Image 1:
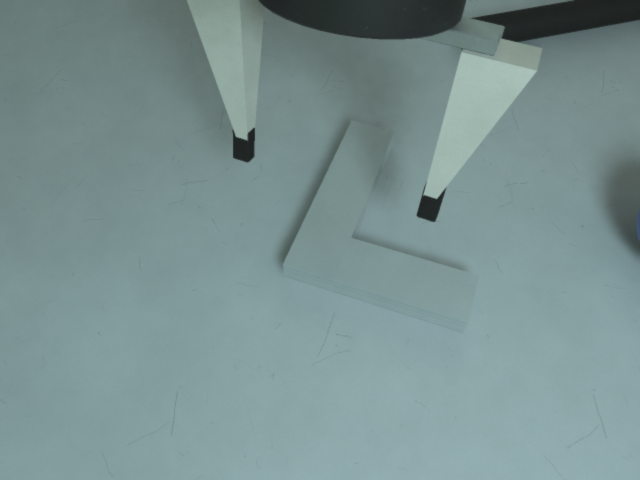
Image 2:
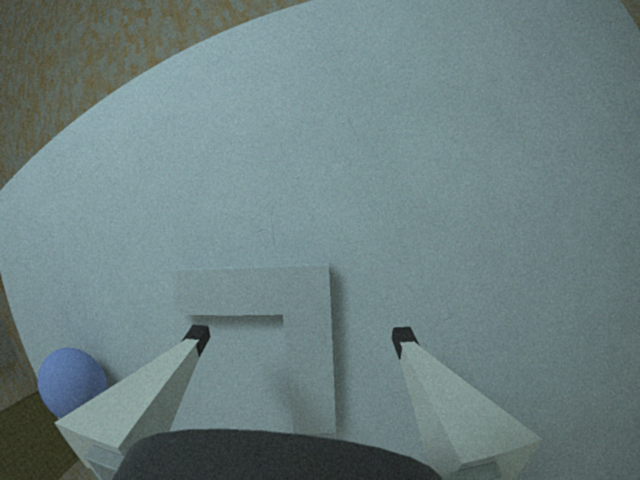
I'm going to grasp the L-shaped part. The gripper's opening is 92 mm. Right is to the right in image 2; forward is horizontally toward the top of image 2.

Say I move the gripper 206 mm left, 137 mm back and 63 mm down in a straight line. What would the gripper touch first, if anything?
The ball
